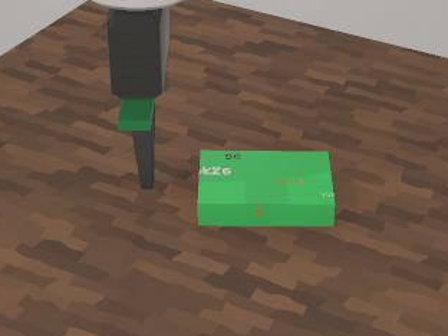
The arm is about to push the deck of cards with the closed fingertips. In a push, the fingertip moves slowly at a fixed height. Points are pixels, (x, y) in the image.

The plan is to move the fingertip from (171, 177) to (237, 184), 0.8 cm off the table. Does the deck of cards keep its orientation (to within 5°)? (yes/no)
yes
